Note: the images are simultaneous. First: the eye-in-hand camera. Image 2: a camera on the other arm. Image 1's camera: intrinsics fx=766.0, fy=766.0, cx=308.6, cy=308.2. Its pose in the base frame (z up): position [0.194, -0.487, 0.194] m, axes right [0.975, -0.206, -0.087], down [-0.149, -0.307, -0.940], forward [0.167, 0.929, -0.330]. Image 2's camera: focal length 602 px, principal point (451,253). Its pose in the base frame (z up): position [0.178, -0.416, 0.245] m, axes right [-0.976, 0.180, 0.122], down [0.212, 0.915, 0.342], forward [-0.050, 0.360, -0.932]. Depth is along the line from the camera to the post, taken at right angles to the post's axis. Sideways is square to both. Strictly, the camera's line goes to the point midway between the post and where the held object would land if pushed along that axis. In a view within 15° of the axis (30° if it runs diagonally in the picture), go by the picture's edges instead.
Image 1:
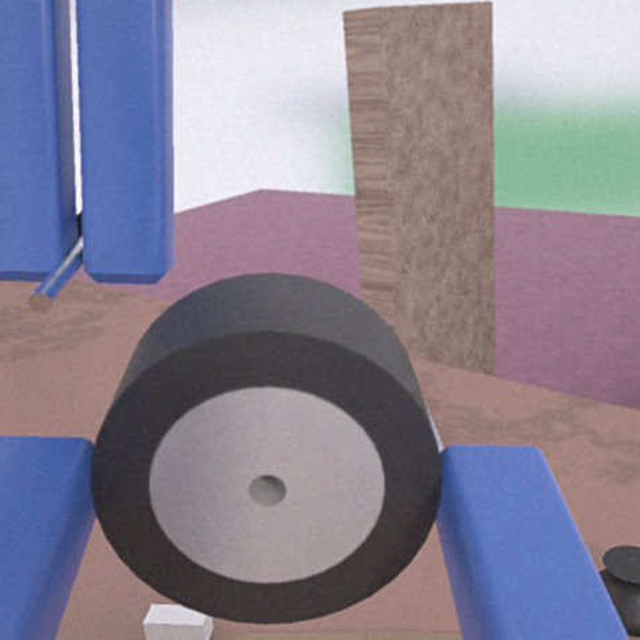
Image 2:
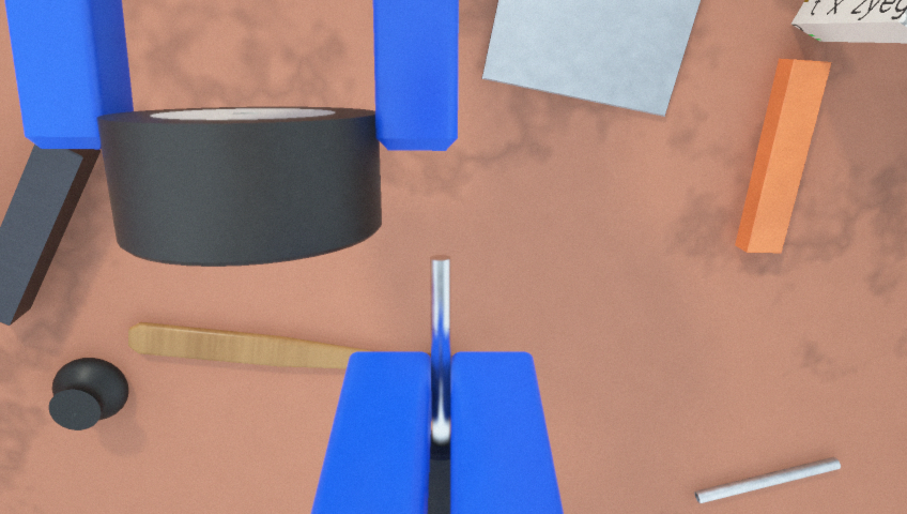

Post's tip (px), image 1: (39,303)
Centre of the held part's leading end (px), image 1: (271,408)
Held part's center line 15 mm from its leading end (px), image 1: (268,469)
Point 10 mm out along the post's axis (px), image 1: (14,334)
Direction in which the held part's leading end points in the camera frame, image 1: [-0.02, -0.39, 0.92]
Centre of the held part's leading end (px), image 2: (257,230)
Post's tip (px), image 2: (440,257)
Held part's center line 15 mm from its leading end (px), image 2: (249,140)
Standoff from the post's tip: 0 mm
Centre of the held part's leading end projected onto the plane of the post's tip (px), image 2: (257,231)
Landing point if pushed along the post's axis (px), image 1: (271,408)
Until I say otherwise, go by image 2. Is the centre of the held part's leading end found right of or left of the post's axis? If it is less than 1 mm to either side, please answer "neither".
Left
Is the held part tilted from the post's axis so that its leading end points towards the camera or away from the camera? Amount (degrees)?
0.0°
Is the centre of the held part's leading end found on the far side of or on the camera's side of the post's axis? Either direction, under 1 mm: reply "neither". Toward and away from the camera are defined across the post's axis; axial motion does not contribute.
Far side
